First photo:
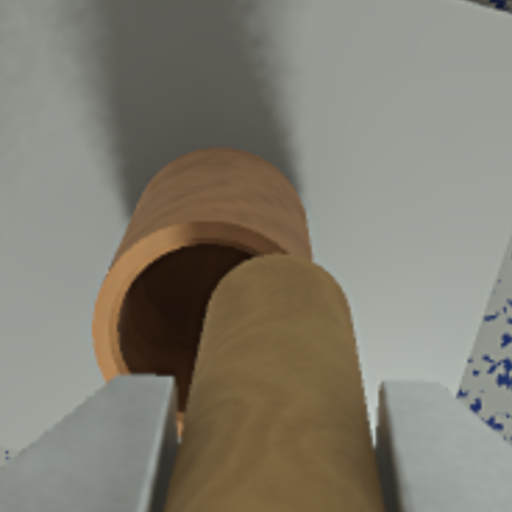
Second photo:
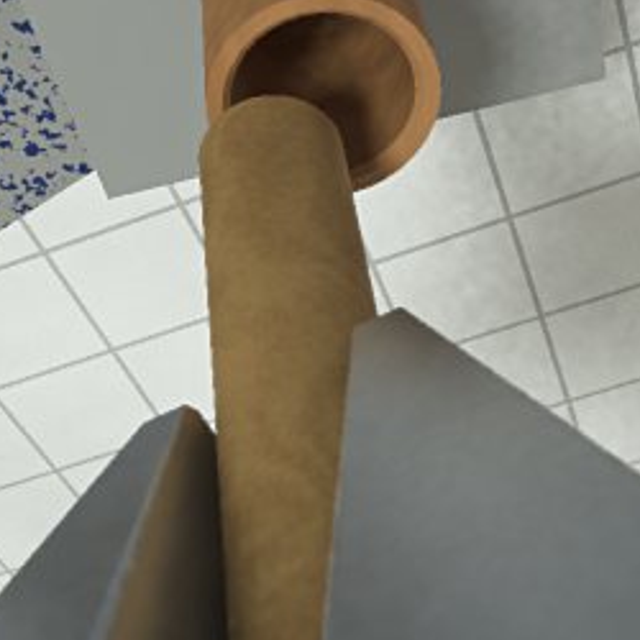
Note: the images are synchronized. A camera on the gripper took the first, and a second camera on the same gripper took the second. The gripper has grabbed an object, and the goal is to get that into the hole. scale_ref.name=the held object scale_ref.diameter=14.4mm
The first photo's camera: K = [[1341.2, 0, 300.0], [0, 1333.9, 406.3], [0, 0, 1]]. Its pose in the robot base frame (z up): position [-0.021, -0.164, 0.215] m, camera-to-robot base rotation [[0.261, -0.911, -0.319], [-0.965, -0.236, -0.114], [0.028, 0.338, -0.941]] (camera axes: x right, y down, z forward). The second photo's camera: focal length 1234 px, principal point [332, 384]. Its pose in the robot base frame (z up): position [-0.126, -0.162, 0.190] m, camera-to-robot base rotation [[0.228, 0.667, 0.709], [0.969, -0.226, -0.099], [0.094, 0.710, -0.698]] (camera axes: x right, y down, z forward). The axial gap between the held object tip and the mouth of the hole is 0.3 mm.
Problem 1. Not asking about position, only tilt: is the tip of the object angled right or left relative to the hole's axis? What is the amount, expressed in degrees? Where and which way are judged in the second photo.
left, 1°

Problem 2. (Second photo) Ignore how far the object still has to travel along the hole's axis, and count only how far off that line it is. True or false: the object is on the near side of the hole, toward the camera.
False

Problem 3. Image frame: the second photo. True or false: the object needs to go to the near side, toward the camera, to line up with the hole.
True

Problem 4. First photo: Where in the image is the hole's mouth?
[208, 334]

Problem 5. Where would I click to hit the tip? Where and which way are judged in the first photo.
[279, 319]

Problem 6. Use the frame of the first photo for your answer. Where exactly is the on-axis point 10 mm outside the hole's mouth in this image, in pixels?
[204, 365]

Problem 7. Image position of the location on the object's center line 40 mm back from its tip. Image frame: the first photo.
[276, 471]

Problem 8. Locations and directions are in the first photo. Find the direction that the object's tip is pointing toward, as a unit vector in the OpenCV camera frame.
[-0.01, -0.33, 0.94]

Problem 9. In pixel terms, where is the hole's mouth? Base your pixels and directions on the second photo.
[324, 102]

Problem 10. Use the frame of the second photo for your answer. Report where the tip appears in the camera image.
[269, 147]

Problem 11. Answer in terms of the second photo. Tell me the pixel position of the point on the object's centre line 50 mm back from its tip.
[323, 544]

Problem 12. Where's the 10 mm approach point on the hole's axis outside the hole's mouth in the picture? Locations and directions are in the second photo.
[333, 161]

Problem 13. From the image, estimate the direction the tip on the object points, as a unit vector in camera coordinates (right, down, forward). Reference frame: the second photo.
[-0.11, -0.70, 0.70]

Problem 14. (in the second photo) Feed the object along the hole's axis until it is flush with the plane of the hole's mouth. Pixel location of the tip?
[269, 145]

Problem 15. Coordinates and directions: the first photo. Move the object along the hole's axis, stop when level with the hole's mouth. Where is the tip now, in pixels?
[279, 318]
